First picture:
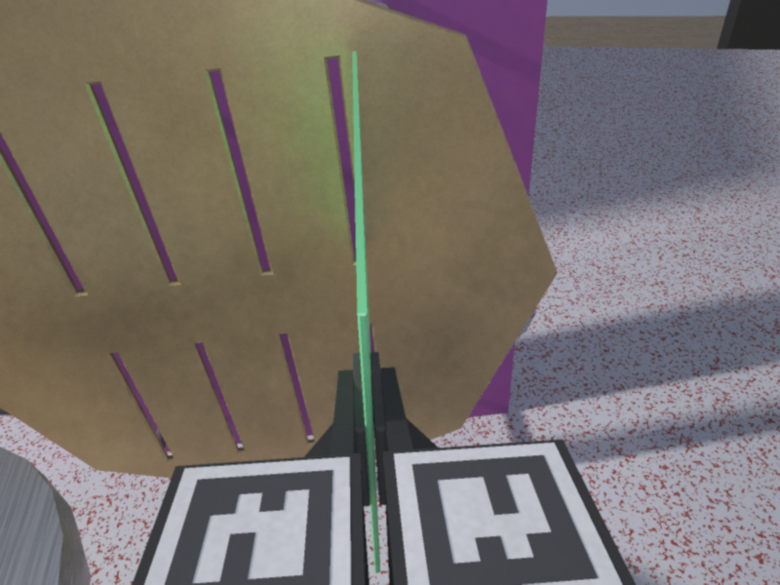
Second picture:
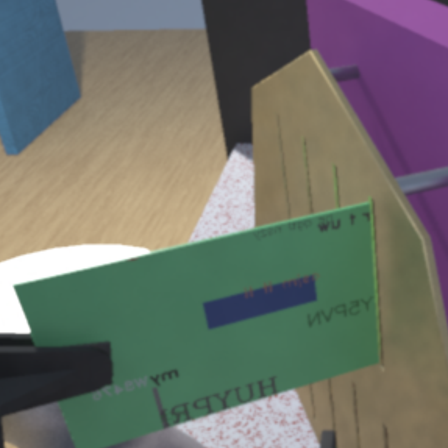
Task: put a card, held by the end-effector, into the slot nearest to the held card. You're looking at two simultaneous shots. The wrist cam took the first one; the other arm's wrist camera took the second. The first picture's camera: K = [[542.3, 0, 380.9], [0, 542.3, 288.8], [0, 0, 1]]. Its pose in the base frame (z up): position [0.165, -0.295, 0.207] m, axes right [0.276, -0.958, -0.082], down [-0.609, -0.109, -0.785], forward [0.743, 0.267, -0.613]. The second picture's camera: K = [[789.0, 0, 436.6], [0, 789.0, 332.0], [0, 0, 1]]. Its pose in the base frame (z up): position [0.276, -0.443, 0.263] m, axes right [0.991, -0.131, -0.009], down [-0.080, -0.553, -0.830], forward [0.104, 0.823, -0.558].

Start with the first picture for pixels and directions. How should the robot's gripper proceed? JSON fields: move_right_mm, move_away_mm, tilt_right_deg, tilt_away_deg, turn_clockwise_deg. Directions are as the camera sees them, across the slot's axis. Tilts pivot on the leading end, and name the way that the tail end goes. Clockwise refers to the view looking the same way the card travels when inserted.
{"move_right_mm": -3.4, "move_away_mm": 2.9, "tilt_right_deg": 2, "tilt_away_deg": -1, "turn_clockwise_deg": -3}

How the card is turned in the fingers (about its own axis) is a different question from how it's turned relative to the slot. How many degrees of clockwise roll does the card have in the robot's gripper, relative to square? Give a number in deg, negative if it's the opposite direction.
0
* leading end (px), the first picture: [360, 165]
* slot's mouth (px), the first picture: [347, 173]
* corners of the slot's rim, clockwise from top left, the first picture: [326, 59], [337, 58], [363, 262], [354, 263]
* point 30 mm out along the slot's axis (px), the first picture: [350, 236]
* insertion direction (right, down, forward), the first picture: [-0.07, -0.61, 0.79]
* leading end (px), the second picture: [374, 288]
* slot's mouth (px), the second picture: [376, 289]
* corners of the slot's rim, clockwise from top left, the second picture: [369, 198], [373, 201], [383, 369], [379, 364]
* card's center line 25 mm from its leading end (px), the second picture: [289, 311]
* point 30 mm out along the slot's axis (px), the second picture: [276, 316]
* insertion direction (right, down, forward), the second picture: [0.88, -0.27, 0.38]
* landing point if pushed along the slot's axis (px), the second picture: [381, 286]
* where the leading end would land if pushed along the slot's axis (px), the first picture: [359, 162]
